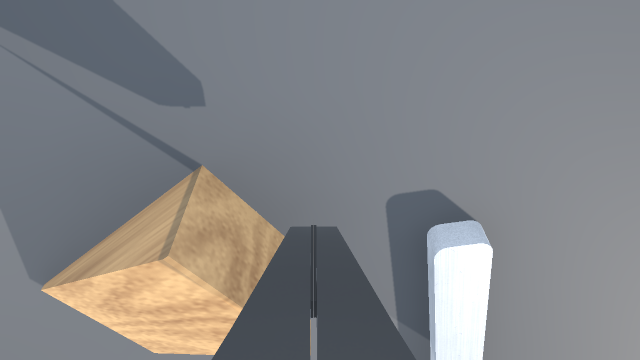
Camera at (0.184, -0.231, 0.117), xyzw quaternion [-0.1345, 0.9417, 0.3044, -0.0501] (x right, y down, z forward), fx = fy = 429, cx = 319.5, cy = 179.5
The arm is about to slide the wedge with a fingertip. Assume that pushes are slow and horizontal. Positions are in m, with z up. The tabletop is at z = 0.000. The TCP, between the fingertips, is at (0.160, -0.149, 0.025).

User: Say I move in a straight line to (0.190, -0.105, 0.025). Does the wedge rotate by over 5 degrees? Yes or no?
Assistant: No

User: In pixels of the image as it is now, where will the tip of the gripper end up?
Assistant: (190, 308)

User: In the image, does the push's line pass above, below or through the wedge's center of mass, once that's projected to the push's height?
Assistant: Through it

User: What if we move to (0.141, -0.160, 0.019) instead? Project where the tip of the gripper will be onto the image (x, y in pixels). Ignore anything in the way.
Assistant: (385, 205)
